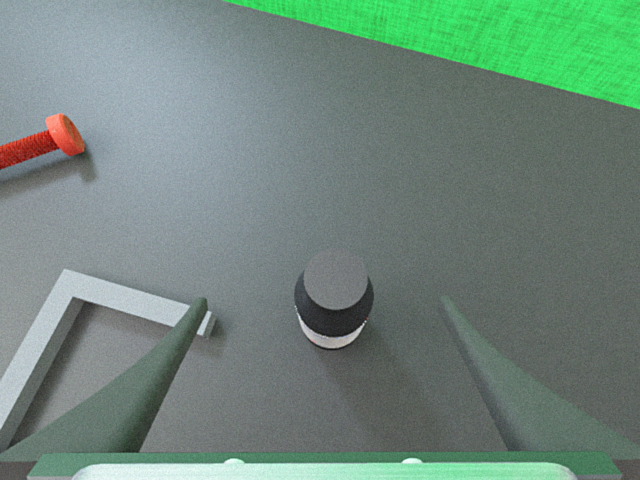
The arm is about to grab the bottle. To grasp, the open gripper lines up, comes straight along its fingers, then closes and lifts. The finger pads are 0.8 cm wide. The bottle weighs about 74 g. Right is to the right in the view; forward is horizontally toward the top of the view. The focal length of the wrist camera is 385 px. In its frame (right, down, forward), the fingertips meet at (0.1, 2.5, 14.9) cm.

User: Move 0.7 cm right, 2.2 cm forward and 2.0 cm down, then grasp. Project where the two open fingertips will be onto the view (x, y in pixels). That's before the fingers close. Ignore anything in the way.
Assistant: (240, 265) and (434, 264)

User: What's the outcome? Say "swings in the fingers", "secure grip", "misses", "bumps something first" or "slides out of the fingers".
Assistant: secure grip

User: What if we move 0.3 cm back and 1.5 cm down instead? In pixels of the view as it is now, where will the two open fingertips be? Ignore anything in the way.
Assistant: (216, 319) and (428, 318)

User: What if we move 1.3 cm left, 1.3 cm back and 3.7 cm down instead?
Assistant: (197, 350) and (389, 349)

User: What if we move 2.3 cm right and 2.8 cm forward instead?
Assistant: (269, 237) and (484, 236)

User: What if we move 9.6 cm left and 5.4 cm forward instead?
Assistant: (5, 183) and (205, 182)

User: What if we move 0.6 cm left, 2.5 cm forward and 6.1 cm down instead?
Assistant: (231, 284) and (391, 283)

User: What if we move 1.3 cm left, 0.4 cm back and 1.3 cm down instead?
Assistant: (184, 321) and (399, 320)

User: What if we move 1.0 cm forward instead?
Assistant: (210, 279) and (434, 278)

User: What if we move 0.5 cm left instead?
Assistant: (194, 304) and (424, 302)
